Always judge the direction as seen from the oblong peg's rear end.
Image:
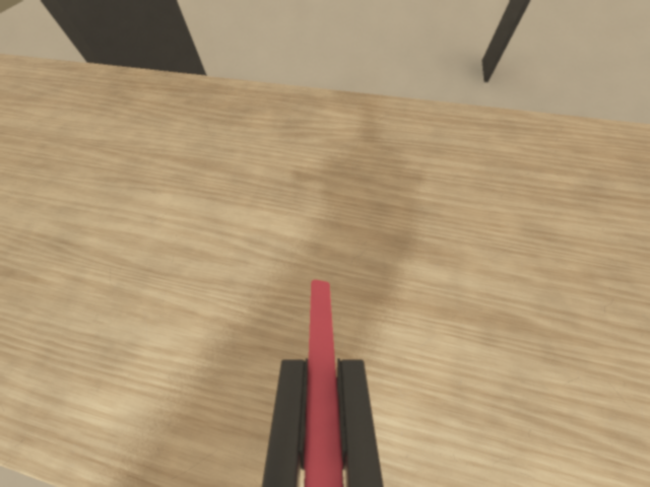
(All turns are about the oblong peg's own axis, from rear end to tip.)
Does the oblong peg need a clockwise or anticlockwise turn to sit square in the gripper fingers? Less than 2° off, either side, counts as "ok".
anticlockwise
